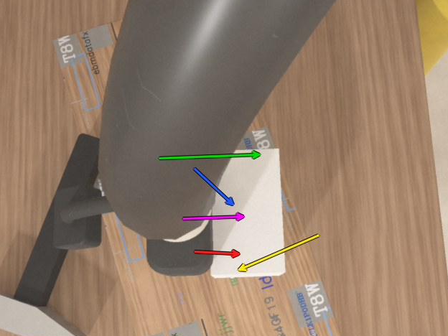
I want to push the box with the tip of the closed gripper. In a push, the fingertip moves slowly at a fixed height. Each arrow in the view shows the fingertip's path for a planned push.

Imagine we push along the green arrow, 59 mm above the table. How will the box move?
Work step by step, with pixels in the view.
The push goes from (159, 158) to (259, 154).
In the view, it goes mostly right.
The center of mass is at (245, 216).
The push's line passes above the center of mass.
Pushing right, above the center of mass, turns it clockwise.
Answer: It slides, and turns clockwise by about 35° (seen from above).
